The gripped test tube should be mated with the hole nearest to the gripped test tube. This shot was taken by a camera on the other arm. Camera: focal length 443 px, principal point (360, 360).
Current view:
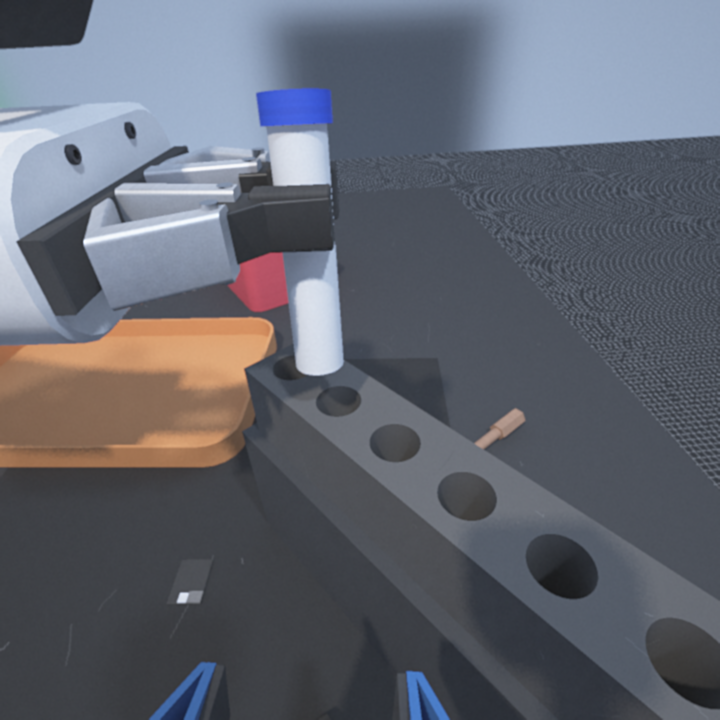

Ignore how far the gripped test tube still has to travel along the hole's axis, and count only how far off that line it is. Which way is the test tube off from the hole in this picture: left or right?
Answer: left

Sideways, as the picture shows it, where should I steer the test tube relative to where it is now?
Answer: Further right

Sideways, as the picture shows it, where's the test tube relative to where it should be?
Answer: Too far left

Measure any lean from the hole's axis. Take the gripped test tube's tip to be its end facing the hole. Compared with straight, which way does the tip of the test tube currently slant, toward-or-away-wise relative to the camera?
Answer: Toward the camera

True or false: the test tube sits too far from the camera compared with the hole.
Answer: False

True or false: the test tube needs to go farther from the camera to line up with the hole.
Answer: True
